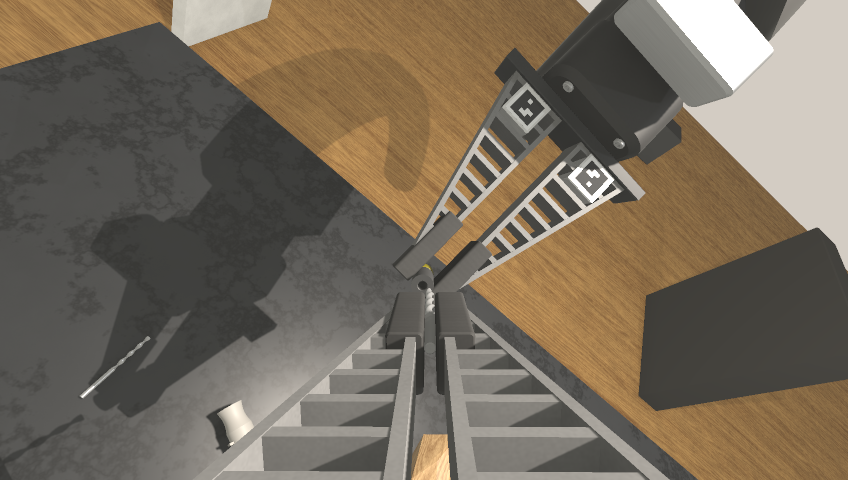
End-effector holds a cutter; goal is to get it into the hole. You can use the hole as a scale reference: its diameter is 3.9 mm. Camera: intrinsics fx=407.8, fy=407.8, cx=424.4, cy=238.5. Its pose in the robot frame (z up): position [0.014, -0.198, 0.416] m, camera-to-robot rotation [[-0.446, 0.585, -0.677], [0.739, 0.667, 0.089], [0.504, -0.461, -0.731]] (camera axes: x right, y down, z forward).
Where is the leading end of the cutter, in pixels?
[429, 291]

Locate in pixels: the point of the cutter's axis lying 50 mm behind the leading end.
[430, 336]

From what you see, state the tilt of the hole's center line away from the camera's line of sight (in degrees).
15°

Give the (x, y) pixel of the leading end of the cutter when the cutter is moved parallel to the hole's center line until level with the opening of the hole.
[429, 285]

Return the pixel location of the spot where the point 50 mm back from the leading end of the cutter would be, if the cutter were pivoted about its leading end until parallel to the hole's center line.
[429, 339]

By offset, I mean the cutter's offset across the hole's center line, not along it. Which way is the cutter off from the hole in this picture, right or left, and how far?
Right, 3 mm

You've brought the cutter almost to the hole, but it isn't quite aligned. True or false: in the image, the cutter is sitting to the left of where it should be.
False

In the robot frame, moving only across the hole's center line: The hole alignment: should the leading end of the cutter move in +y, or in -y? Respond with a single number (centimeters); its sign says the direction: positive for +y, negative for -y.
-0.2

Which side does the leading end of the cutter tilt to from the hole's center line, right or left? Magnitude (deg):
0°

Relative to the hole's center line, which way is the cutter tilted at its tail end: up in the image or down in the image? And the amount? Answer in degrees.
up, 1°

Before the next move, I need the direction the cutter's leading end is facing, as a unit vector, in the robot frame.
[-0.75, 0.01, -0.66]

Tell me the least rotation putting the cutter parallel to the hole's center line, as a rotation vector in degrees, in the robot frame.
[0, 1, 0]

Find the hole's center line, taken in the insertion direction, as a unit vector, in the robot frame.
[-0.76, 0.00, -0.65]
